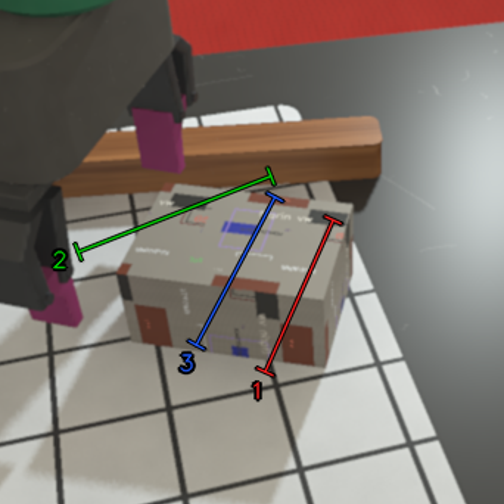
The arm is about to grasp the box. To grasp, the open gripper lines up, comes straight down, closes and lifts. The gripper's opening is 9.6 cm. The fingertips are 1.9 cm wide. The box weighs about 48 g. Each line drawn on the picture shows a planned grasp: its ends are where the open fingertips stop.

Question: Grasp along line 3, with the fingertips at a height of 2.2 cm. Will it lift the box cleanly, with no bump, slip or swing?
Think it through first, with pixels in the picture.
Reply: Open fingertips: [196, 344] and [274, 197]
Way in: clear.
The fingers overlap it by 1.7 cm from their tips.
Width at the pads: 6.0 cm
Once gripped, the pads press on it head-on.
Weight: about 48 g
Center of mass: [243, 272], 0.2 cm horizontally from the middle of where it's gripped
The pads can hold that.
Answer: Yes
